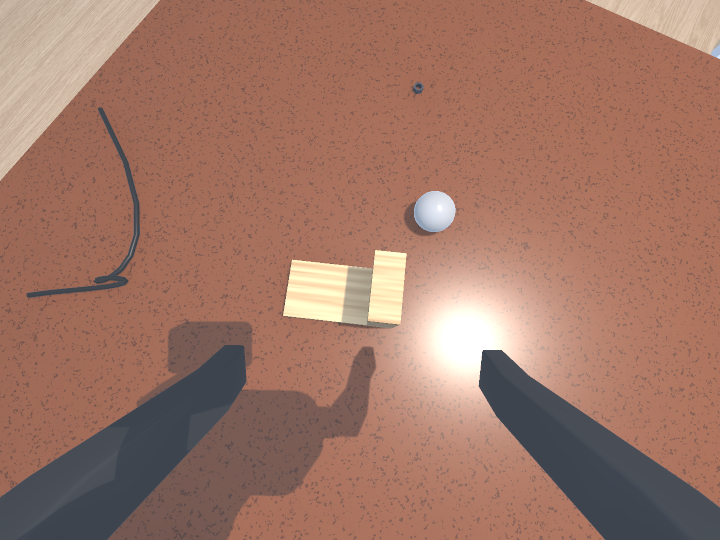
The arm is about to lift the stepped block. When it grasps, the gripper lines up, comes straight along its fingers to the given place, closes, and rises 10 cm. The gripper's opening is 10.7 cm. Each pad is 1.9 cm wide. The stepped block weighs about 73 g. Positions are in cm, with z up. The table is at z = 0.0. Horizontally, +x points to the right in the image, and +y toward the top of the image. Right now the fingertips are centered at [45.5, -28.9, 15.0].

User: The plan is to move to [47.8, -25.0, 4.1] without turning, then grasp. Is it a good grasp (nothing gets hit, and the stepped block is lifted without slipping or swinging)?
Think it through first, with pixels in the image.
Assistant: Open fingertips: [324, 304] and [458, 307]
Their height above the table: 4.1 cm
Way in: clear.
The fingers overlap it by 3.5 cm from their tips.
Width at the pads: 2.3 cm
Once gripped, the pads press on it head-on.
Weight: about 73 g
Center of mass: [366, 293]
The pads can hold that.
Answer: Yes.

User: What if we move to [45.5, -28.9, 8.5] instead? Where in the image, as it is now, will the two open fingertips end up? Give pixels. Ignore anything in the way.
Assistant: [280, 357] and [445, 360]

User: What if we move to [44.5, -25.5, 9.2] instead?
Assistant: [263, 303] and [429, 306]
